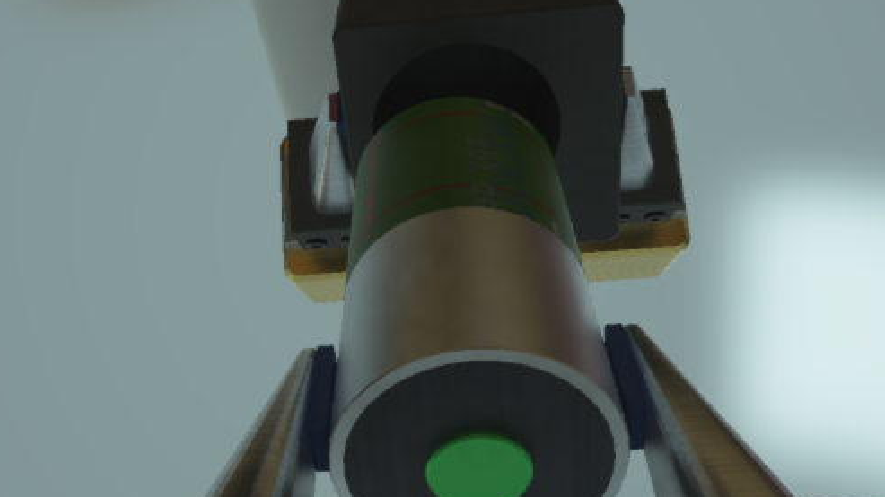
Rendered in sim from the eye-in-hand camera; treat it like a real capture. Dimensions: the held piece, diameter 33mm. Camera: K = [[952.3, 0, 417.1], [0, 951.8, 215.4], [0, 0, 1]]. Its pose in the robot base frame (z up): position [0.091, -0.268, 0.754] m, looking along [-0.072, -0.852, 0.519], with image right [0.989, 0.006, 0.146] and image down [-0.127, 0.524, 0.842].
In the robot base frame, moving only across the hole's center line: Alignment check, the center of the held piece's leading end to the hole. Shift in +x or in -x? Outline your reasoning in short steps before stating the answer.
Move right ≈ 2.6 mm, along [1.00, 0.00, 0.04]
Move away from the camera ≈ -1.7 mm, along [-0.04, 0.00, 1.00]
x: 2.6 × 1.0 + -1.7 × -0.04 = 2.7 mm
Answer: +x
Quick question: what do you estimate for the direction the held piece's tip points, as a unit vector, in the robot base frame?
[0.00, -1.00, 0.00]
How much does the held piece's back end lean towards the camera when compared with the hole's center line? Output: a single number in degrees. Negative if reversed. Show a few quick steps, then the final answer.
Tip at [456, 188]
50 mm back along its center line: [473, 397]
If it were straight, that would be at [473, 397]
The difference has a component of 0.1 px away from the camera
At about 6.31 px/mm, that's 0.1 / 6.31 = 0.0 mm
Its back end leans asin(0.0 / 50) = 0° that way
Answer: 0
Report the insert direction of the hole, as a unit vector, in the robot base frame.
[0.00, -1.00, 0.00]
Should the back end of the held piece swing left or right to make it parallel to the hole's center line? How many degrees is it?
0 degrees
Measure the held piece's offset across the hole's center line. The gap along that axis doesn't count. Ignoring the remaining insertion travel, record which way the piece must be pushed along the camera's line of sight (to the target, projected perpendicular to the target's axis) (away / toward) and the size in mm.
Toward, 1.7 mm
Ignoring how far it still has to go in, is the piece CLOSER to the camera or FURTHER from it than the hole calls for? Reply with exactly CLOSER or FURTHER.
FURTHER
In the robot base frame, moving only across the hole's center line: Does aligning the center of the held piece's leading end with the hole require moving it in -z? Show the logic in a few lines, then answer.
Move right ≈ 2.6 mm, along [1.00, 0.00, 0.04]
Move away from the camera ≈ -1.7 mm, along [-0.04, 0.00, 1.00]
z: 2.6 × 0.04 + -1.7 × 1.0 = -1.6 mm
Answer: Yes
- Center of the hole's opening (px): [466, 132]
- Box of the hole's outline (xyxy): [372, 43, 560, 212]
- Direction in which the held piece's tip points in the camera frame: [-0.01, -0.52, 0.85]
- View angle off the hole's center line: 27 degrees
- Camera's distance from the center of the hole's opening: 17.0 cm
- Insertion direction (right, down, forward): [-0.01, -0.52, 0.85]
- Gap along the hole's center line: 16.5 mm
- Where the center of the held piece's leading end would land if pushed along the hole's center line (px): [452, 142]
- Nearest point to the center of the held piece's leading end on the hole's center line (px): [471, 177]
